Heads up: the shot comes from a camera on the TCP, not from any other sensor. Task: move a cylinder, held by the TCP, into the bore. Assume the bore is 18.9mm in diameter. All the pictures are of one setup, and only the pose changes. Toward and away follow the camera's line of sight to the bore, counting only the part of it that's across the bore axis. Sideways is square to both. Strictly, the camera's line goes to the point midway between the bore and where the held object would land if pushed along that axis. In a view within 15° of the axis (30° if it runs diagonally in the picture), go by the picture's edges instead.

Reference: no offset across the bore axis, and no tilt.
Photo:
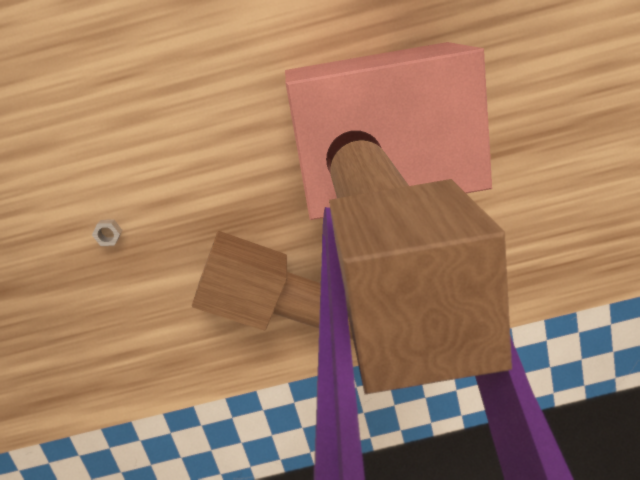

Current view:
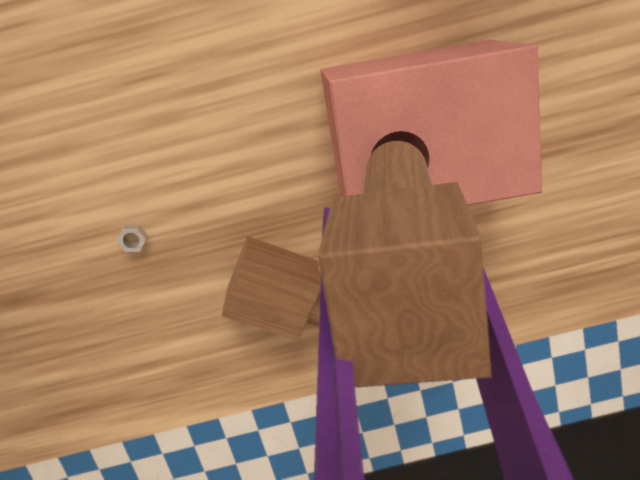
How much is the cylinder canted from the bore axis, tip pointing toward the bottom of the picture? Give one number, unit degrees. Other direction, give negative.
0

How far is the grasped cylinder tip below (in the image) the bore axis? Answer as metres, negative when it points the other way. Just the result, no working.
0.0017

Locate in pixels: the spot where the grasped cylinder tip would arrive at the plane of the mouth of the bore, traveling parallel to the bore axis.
(394, 166)

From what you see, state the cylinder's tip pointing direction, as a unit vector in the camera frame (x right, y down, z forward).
[0.10, -0.35, 0.93]

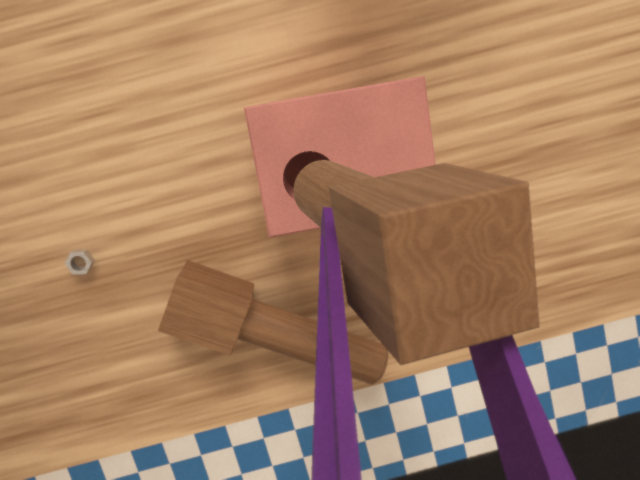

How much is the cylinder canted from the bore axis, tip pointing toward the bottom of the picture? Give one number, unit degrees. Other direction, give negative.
0

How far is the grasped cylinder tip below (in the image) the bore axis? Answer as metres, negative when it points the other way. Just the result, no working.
0.0002

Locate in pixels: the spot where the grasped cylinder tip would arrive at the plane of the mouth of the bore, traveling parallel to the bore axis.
(316, 178)

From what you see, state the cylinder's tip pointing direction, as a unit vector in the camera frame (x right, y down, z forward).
[-0.23, -0.21, 0.95]

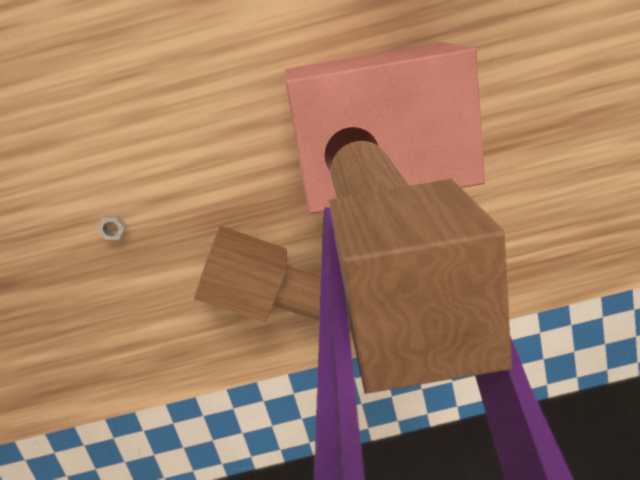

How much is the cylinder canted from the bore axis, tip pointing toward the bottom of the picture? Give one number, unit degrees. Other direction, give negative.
0

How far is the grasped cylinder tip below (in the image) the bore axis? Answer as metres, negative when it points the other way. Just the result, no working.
-0.0001

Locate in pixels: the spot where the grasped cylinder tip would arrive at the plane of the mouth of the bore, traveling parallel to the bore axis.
(352, 154)

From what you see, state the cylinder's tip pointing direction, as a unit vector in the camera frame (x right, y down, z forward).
[-0.06, -0.34, 0.94]

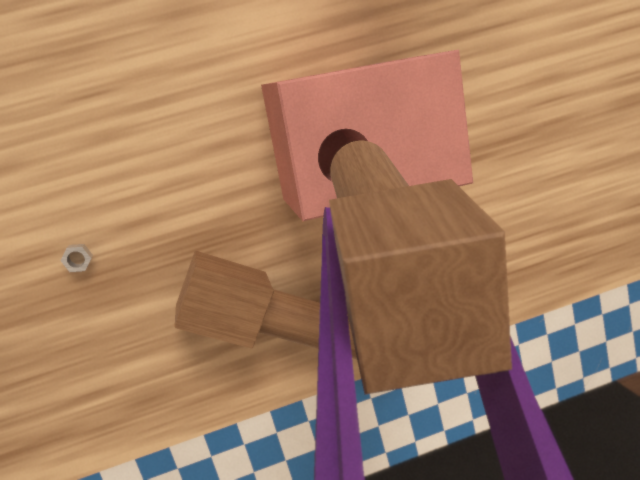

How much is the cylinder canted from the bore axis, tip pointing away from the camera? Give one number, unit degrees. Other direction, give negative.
5

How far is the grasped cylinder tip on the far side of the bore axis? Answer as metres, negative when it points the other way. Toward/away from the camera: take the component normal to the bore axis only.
0.0006

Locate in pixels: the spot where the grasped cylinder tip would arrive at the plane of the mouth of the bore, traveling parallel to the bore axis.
(345, 162)

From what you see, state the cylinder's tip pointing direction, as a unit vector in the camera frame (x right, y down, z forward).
[-0.06, -0.35, 0.94]

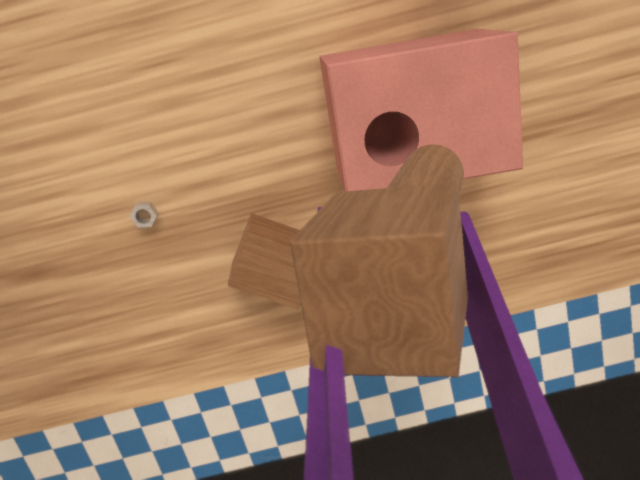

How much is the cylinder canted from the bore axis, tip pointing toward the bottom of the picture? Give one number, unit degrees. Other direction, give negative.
1

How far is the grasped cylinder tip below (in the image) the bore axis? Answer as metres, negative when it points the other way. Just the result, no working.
0.0056

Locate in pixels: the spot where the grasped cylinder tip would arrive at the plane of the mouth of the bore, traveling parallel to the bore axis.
(416, 155)

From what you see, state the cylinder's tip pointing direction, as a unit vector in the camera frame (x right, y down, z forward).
[0.27, -0.32, 0.91]

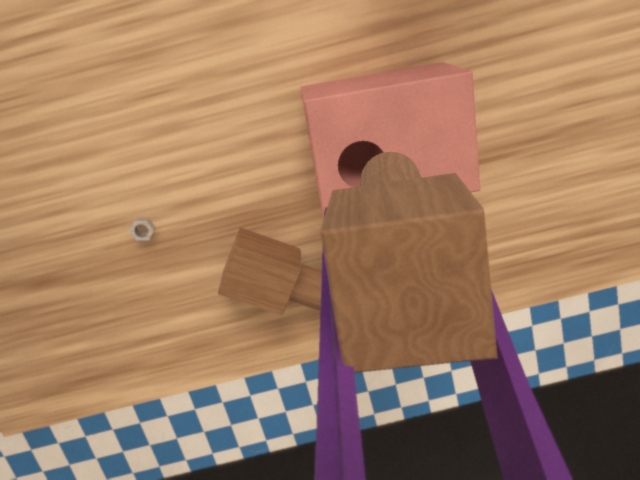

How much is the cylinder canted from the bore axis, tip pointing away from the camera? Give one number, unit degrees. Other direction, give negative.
8

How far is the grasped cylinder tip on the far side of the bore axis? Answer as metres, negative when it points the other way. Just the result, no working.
-0.0036

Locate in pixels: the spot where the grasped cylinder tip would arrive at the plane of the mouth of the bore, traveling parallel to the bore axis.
(370, 149)

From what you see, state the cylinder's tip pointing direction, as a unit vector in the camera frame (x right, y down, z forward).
[0.08, -0.27, 0.96]

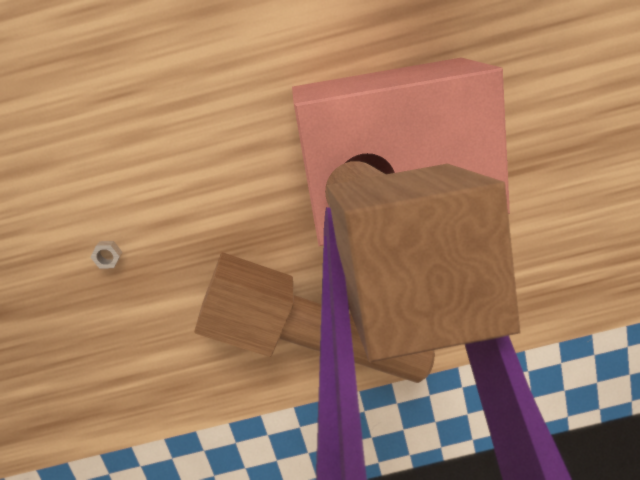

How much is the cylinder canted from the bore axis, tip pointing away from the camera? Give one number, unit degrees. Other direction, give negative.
7

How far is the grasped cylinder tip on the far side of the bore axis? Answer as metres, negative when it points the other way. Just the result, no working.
0.0001

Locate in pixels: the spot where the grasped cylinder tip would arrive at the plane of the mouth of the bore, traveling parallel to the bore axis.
(353, 188)

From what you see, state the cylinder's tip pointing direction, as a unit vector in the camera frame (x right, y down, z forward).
[-0.08, -0.21, 0.98]
